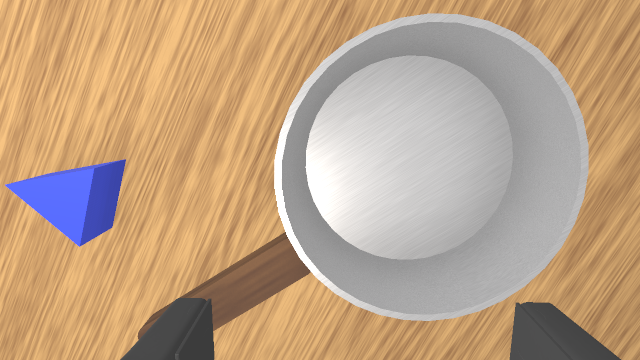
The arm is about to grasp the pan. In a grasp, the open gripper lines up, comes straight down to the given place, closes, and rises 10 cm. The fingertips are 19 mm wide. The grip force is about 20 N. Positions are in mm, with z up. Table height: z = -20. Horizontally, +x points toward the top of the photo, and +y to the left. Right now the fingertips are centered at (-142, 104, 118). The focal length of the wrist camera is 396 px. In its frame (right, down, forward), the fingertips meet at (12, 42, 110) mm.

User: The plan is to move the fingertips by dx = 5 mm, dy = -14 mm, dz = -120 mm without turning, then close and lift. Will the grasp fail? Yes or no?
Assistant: Yes

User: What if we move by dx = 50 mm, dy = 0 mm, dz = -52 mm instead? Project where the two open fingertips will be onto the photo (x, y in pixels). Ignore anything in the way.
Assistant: (244, 132) and (462, 134)

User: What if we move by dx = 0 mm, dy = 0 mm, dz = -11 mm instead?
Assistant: (222, 309) and (496, 312)
